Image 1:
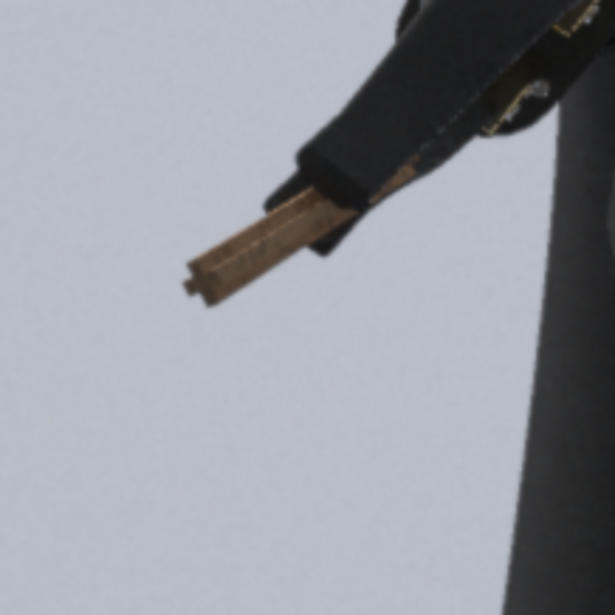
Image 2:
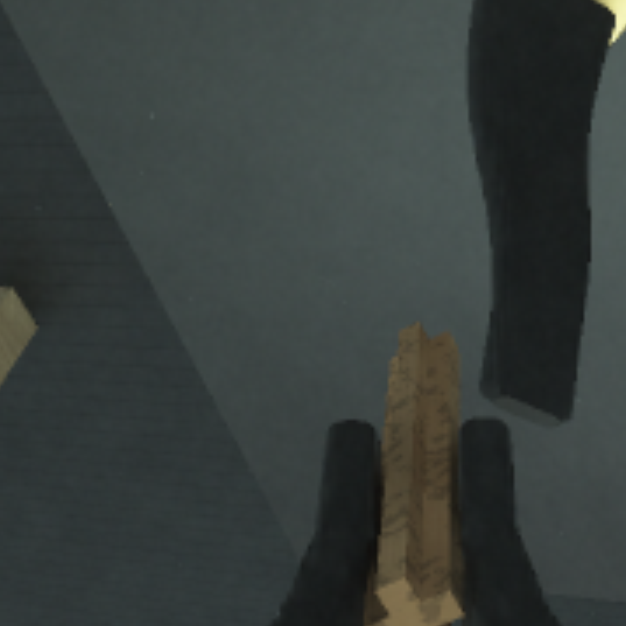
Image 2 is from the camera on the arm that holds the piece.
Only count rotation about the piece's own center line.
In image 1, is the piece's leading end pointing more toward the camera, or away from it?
toward
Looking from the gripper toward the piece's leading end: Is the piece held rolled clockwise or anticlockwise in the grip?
anticlockwise
